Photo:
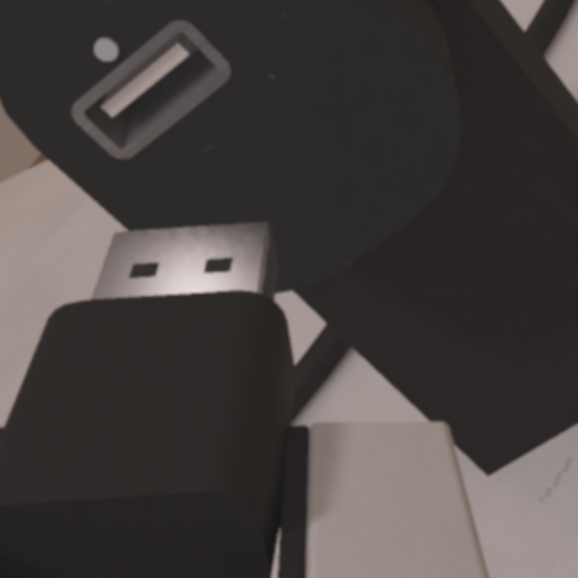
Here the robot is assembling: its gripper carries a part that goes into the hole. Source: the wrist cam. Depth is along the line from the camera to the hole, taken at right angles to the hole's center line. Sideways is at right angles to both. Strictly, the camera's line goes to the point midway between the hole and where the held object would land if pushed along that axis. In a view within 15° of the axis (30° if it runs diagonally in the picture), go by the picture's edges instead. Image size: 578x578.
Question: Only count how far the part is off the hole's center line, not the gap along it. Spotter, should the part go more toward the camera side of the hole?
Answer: Yes
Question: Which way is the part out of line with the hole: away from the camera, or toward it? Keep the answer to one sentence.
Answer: It is out of line away from the camera.
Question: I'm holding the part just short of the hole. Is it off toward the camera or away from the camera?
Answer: It's off away from the camera.
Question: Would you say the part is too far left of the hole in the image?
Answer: No
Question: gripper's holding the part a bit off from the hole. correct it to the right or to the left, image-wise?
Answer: to the left
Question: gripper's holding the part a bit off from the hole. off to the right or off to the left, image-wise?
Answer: to the right
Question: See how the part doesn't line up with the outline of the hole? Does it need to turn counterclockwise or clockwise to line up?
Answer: counterclockwise
